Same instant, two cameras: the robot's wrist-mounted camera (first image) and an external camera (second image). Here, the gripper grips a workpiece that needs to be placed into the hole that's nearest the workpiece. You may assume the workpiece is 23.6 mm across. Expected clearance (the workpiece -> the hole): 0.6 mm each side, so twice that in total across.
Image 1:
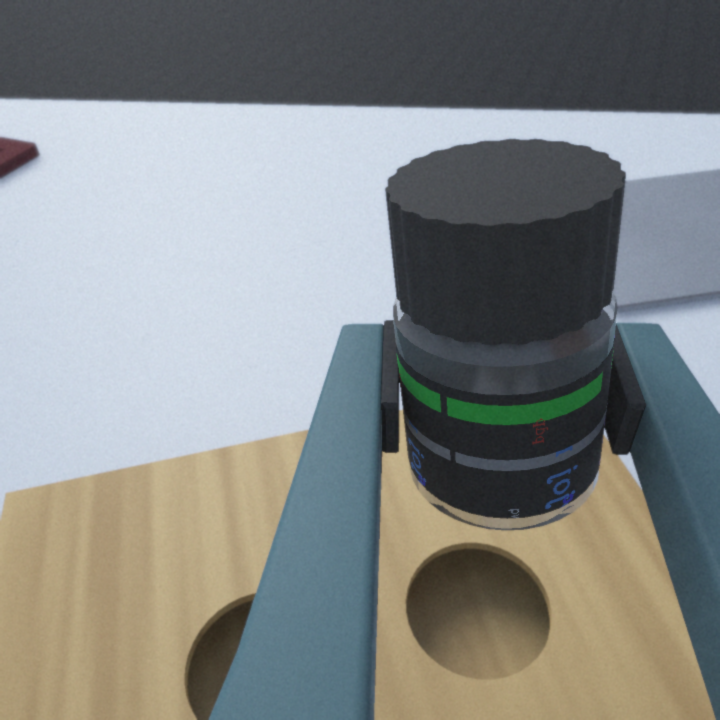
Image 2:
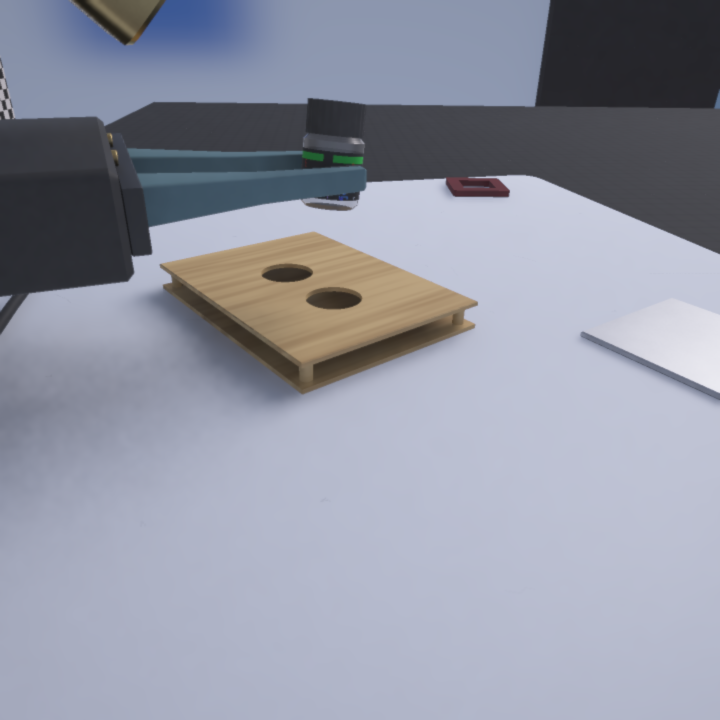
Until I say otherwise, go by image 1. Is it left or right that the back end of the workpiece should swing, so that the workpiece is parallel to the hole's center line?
Right
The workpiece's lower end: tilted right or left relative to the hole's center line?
Right
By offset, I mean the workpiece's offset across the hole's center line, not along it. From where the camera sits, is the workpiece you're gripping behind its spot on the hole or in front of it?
In front
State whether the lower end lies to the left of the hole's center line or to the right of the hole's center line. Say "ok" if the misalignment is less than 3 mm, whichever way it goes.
ok
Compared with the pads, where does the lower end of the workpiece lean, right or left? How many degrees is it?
Right, 5°
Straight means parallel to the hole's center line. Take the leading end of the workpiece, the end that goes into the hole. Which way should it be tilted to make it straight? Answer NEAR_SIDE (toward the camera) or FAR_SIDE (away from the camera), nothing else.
FAR_SIDE
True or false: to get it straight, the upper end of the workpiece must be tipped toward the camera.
True
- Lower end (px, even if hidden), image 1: (501, 469)
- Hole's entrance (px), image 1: (477, 605)
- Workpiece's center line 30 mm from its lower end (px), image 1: (501, 260)
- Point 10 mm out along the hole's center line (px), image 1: (482, 575)
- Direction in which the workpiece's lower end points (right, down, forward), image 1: [0.12, 0.81, 0.57]
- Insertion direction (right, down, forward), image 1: [0.04, 0.74, 0.67]
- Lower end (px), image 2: (328, 206)
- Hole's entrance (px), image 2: (333, 297)
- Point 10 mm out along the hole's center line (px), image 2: (333, 276)
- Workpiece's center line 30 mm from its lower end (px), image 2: (335, 126)
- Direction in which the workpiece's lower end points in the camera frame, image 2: [-0.10, 0.92, 0.37]
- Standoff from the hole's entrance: 39.8 mm
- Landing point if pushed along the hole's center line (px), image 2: (329, 298)
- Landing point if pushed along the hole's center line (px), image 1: (478, 616)
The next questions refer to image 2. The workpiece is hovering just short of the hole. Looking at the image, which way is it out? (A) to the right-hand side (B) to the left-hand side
B
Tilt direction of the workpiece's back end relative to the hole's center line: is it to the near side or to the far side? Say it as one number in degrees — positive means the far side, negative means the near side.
7
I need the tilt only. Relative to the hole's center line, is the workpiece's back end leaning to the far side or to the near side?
Far side
